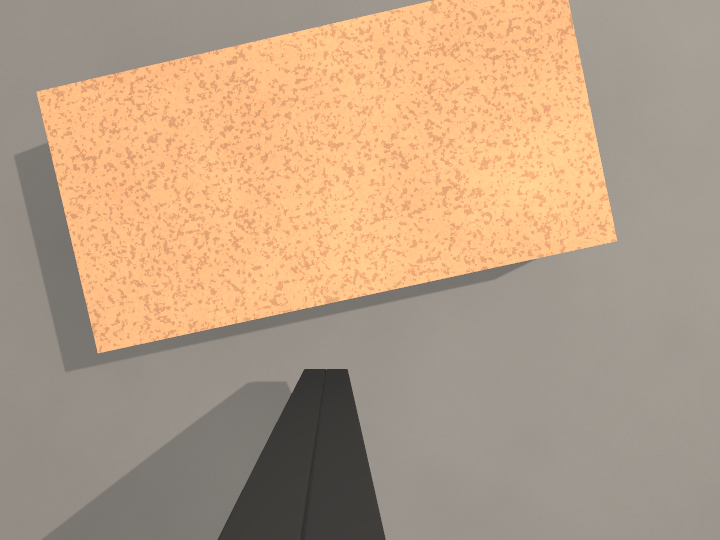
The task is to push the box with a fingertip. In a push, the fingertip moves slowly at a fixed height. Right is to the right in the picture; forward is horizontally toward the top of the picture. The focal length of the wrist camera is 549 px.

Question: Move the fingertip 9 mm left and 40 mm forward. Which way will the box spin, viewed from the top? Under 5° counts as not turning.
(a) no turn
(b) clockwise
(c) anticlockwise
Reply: b

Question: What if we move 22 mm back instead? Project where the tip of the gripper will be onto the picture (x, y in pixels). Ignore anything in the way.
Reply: (327, 478)

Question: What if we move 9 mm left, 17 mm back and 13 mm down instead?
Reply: (296, 437)
